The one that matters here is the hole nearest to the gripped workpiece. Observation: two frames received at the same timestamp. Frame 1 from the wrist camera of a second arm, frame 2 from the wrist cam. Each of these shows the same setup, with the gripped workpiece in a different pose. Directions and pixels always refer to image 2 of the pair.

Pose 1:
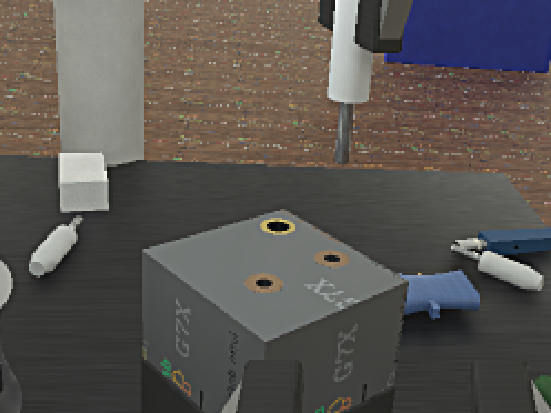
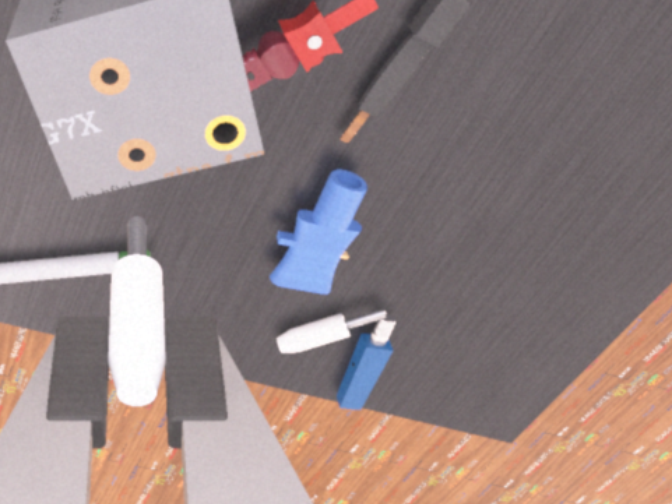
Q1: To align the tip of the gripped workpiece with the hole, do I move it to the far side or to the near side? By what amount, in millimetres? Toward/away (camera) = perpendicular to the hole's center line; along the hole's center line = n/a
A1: 0.0 mm
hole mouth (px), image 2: [136, 155]

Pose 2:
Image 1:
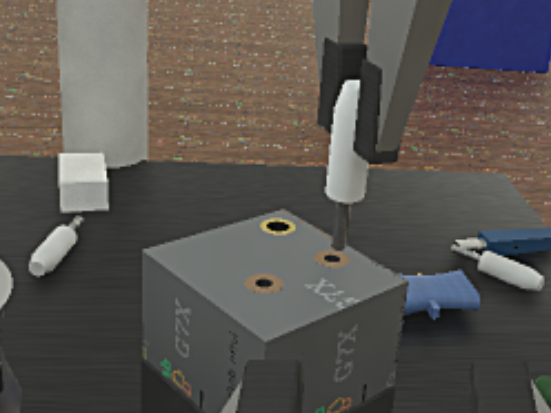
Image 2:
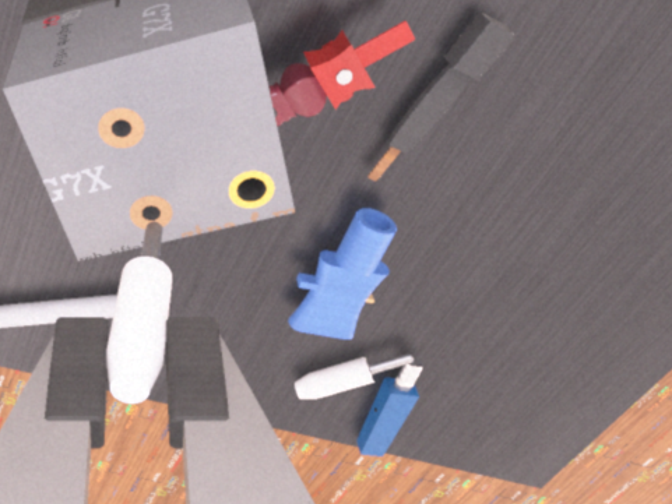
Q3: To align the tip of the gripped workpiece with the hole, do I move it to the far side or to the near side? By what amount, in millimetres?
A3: near side, 2.2 mm
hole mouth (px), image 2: [151, 213]

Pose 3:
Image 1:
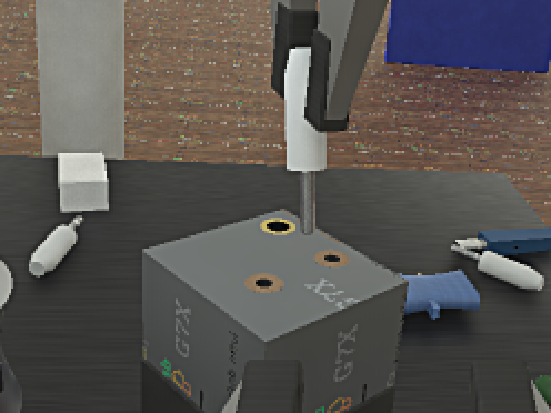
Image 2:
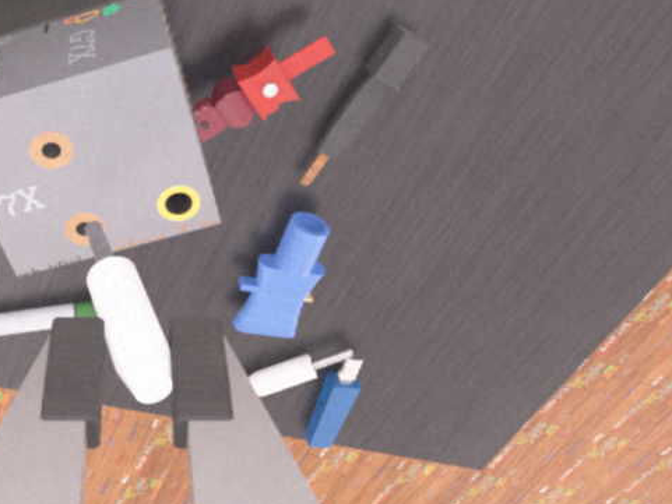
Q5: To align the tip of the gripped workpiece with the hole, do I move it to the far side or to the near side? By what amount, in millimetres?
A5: far side, 7.0 mm
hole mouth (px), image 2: [84, 229]
